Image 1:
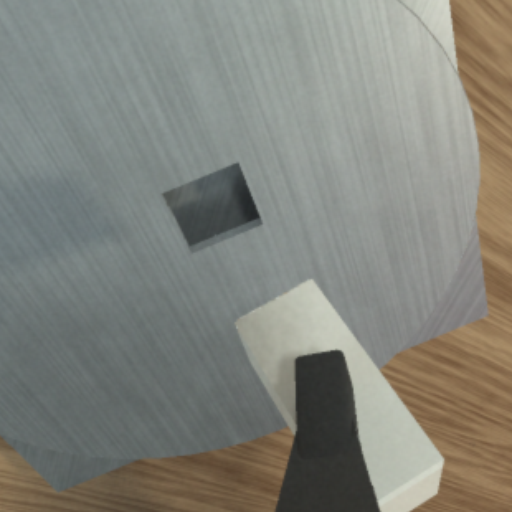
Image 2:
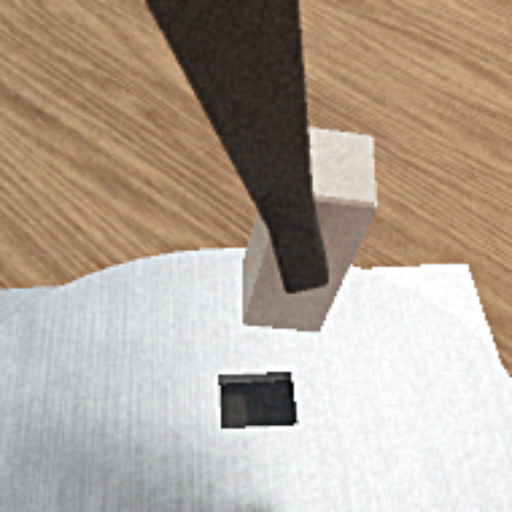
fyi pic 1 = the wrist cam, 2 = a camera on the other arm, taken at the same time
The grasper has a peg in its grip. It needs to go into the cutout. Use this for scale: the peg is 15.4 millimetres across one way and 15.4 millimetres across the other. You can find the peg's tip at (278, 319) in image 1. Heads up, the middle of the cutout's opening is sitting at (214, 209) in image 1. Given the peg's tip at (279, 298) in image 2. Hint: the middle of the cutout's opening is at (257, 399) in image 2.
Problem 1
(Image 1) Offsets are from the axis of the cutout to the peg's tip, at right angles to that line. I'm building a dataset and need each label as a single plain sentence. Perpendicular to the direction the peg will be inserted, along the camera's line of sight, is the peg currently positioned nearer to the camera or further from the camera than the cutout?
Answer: It is positioned further from the camera.

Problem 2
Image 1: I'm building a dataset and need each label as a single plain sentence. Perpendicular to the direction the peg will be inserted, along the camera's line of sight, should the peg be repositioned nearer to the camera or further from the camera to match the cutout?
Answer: It should be repositioned nearer to the camera.

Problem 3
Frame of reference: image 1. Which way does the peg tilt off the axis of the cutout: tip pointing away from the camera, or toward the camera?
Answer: Toward

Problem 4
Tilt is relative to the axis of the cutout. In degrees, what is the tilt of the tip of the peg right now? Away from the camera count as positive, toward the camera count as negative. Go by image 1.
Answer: -15°

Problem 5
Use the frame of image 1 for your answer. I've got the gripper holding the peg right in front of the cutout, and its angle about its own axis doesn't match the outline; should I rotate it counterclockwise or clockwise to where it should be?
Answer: Rotate it 3° counterclockwise.

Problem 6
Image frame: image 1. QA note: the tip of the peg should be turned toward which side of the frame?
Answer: Right

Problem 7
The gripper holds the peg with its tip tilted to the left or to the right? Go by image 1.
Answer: The tip is tilted to the left.

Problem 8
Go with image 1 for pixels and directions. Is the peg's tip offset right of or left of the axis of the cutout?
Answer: Right

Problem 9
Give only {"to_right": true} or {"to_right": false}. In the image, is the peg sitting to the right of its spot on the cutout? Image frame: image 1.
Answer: {"to_right": true}

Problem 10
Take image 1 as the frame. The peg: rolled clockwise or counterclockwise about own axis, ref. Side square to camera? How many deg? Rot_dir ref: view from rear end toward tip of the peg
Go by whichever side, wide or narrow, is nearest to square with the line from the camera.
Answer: 9° clockwise
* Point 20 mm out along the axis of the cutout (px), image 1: (232, 265)
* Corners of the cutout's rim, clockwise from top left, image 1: (160, 193), (238, 162), (263, 224), (191, 253)
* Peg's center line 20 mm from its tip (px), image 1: (337, 409)
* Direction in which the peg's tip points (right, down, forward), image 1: [-0.47, -0.68, 0.57]
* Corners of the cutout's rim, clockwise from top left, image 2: (218, 375), (291, 371), (298, 424), (221, 429)
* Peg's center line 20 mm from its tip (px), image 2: (303, 233)
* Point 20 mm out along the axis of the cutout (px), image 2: (257, 333)
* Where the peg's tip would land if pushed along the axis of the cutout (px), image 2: (277, 413)
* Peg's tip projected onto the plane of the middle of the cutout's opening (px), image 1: (239, 219)
